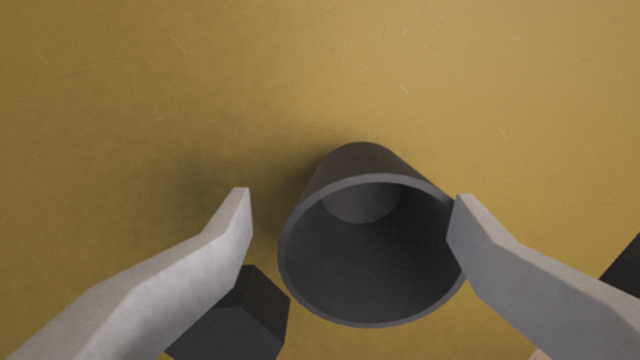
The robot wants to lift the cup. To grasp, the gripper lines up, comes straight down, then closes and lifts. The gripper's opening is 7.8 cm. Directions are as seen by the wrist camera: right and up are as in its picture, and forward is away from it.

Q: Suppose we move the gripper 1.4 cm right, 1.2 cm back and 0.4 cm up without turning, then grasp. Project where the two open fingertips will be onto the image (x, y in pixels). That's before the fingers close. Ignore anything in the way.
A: (283, 202) and (505, 209)

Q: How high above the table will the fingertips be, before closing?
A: 7.9 cm

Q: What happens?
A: The fingers miss it, and close on air.

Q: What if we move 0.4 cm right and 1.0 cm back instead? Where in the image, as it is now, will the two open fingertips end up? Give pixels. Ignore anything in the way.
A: (255, 214) and (472, 221)

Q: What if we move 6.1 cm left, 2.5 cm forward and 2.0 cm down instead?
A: (135, 247) and (299, 253)
